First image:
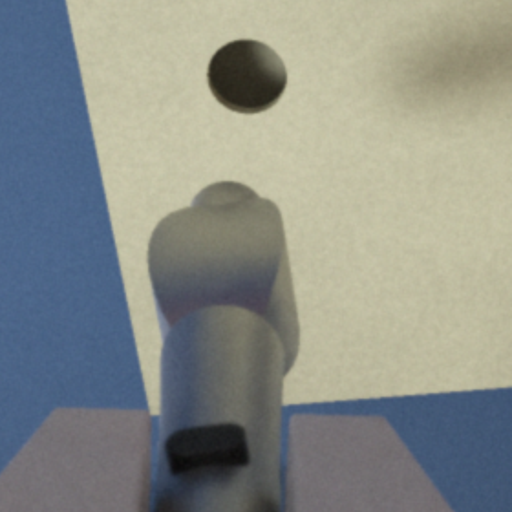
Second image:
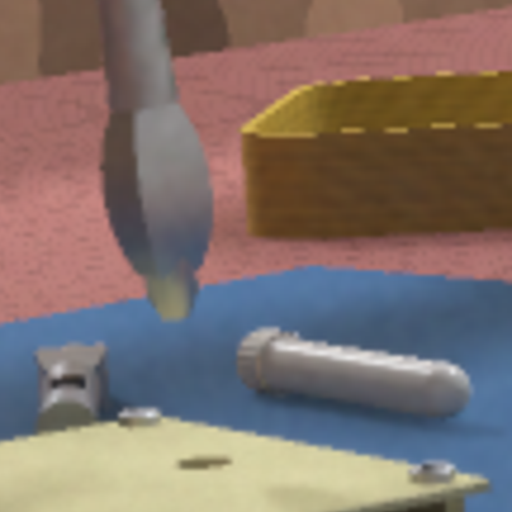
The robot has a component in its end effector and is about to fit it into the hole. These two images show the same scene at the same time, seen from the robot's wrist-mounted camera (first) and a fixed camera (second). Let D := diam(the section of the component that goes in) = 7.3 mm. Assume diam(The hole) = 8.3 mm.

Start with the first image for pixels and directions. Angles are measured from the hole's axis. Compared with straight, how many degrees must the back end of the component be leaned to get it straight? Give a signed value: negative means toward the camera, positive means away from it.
+2.8°
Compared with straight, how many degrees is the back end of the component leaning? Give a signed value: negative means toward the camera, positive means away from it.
-2.8°
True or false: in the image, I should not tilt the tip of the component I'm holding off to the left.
True
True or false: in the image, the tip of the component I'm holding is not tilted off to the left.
False
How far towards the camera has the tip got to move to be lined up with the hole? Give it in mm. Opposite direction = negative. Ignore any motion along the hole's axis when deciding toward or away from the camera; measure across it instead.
4.5
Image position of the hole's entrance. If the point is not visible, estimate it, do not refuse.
[246, 77]
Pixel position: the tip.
[227, 202]
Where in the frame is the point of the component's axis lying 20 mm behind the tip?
[224, 301]
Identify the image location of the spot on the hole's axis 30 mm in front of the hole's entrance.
[211, 204]
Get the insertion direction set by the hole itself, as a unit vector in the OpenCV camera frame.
[0.07, -0.42, 0.91]
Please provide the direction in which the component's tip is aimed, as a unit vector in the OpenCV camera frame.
[-0.03, -0.40, 0.92]
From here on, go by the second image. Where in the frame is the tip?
[176, 316]
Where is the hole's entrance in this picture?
[203, 463]
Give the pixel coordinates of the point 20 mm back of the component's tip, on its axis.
[154, 174]
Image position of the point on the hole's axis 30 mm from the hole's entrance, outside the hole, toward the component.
[187, 246]
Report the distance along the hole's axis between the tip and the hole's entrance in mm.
19.8 mm
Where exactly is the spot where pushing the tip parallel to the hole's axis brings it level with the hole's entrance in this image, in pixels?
[187, 458]
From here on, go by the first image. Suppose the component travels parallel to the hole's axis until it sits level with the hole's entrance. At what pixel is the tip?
[249, 119]
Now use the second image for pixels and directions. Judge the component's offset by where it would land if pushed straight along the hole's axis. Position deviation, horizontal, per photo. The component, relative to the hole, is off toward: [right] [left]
Left
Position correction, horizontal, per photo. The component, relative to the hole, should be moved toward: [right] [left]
Right
